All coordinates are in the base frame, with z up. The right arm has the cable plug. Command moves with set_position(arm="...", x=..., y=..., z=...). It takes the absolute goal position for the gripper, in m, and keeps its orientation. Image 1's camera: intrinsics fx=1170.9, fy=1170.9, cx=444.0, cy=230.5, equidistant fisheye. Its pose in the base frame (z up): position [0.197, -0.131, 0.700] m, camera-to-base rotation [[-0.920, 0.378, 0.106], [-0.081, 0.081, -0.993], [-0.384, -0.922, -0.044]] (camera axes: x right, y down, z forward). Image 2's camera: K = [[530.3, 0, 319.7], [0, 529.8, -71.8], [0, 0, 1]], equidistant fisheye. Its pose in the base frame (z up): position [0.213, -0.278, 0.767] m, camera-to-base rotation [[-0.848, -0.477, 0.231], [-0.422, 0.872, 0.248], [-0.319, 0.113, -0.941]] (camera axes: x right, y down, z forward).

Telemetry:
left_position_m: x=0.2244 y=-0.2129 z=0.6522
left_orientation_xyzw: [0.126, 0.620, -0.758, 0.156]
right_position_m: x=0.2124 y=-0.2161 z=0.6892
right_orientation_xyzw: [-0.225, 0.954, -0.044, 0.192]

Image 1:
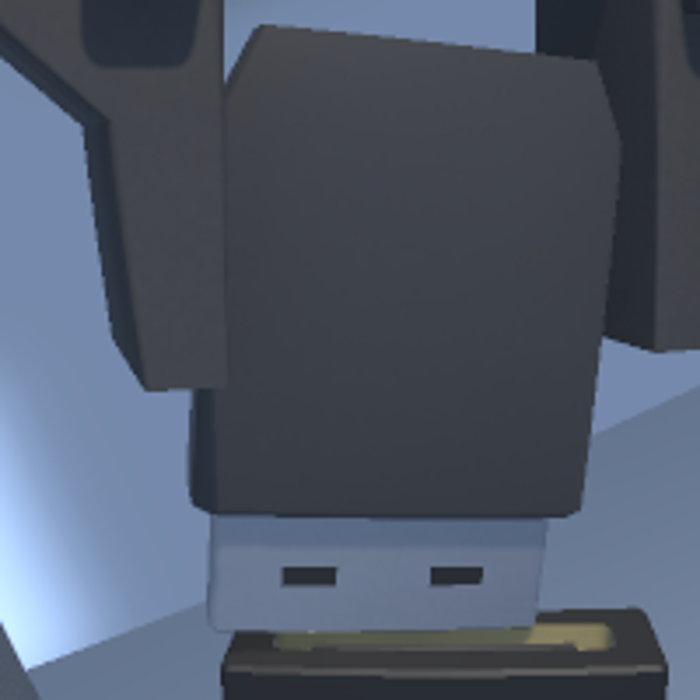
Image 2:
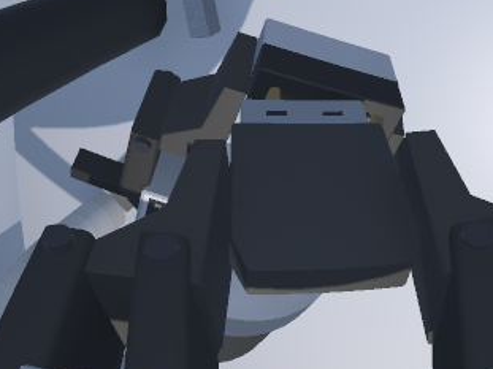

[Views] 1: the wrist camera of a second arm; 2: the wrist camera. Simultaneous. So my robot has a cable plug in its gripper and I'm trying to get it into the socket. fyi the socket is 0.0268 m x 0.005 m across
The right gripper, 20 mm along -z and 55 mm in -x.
set_position(arm="right", x=0.1574, y=-0.2161, z=0.6692)
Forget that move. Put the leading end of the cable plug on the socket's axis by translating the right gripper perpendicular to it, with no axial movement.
set_position(arm="right", x=0.2072, y=-0.2164, z=0.6870)
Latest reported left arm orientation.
[0.126, 0.620, -0.758, 0.156]
